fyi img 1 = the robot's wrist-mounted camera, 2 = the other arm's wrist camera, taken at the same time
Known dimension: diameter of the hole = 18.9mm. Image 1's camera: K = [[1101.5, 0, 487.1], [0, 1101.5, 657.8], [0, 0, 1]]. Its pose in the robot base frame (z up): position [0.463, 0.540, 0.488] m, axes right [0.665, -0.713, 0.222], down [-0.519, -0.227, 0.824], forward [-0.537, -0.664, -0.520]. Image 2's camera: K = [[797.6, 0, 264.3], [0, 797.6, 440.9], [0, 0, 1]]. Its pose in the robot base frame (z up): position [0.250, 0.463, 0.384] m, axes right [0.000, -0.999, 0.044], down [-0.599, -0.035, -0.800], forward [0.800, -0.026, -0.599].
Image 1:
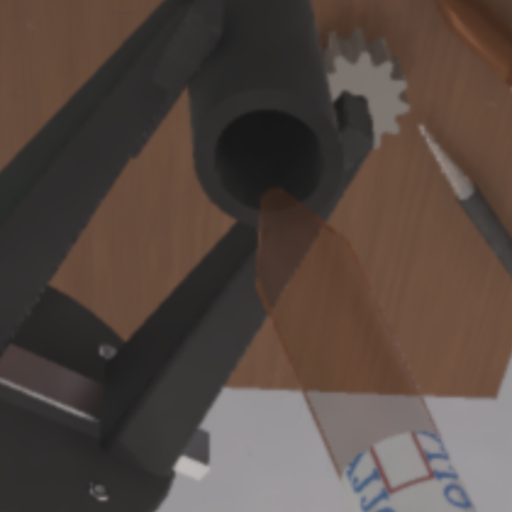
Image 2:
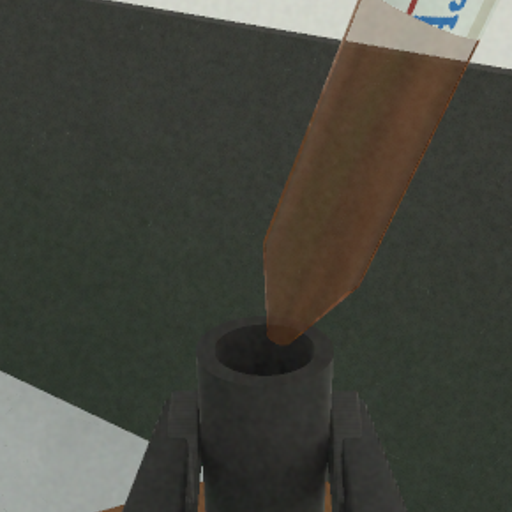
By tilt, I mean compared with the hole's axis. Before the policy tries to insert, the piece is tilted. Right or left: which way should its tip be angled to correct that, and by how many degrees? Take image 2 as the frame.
Right, 20 degrees
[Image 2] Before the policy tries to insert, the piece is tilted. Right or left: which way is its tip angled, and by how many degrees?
Left, 20 degrees
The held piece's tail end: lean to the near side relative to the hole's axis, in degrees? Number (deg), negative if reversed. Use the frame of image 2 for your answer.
+3
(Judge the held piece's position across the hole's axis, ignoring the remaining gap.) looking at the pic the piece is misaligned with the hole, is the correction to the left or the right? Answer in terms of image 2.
to the left
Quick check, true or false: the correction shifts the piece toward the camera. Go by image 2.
False
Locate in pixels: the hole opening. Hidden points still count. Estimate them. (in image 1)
(269,162)
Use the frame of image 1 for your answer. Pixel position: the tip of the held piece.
(273,197)
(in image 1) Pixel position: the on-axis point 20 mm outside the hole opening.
(279,231)
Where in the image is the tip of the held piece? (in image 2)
(279,338)
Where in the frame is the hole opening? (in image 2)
(264,348)
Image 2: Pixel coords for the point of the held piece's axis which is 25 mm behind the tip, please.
(333,213)
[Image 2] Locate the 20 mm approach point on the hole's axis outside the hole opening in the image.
(264,247)
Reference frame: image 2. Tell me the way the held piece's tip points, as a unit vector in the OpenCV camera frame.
[-0.34, 0.72, 0.60]
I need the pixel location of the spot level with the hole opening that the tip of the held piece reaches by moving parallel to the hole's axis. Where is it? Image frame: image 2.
(278,357)
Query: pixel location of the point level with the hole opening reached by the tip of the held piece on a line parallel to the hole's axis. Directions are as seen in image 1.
(271,184)
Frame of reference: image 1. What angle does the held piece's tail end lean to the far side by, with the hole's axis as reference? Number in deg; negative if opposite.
+15
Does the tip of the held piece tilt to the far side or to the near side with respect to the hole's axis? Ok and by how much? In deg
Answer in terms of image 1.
15° to the near side
